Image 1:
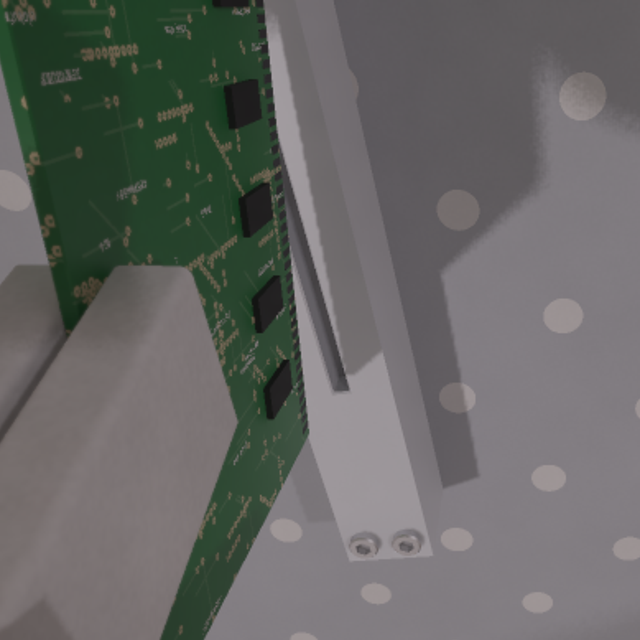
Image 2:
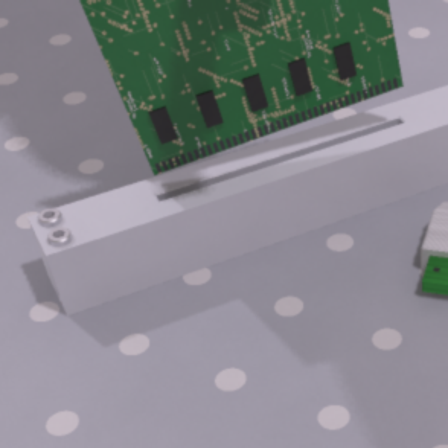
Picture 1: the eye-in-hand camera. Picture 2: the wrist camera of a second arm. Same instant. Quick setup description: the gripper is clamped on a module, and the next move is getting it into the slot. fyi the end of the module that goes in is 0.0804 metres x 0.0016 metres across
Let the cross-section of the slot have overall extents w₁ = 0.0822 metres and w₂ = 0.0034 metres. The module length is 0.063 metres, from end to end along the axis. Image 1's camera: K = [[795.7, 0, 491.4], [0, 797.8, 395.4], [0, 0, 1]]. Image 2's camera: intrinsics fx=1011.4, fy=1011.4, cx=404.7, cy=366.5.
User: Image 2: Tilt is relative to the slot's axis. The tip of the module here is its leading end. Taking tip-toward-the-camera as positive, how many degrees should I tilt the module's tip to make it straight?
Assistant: 2 degrees
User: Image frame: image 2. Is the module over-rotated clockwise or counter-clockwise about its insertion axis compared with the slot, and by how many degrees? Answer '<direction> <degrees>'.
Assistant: clockwise 8
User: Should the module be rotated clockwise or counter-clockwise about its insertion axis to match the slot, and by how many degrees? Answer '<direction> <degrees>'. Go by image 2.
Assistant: counter-clockwise 8
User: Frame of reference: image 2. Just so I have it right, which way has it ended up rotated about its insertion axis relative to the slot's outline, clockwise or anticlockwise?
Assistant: Clockwise
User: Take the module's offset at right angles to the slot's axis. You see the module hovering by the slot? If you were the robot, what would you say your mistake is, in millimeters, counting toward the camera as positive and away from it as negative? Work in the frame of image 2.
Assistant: -2.0 mm
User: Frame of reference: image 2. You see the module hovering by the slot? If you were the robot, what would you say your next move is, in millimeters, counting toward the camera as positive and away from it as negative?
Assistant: +2.0 mm
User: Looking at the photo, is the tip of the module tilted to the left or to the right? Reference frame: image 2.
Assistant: To the right.
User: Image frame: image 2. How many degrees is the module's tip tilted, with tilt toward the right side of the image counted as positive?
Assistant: 8°
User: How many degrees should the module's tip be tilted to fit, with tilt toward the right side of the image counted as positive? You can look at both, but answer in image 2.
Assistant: -8°
